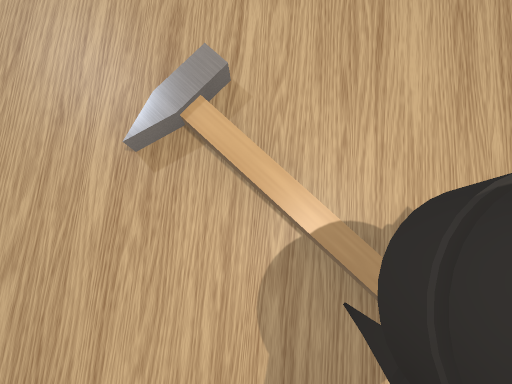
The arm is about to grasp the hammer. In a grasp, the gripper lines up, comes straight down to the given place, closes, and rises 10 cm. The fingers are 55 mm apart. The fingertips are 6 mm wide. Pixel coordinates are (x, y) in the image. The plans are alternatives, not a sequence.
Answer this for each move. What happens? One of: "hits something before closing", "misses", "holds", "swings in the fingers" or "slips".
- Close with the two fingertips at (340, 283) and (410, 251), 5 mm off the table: swings in the fingers
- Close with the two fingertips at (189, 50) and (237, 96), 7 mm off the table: holds
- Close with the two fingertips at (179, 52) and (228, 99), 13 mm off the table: holds
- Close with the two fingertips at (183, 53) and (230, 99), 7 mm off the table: holds
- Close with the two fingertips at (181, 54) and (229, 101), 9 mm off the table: holds
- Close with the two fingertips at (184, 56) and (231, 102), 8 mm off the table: holds
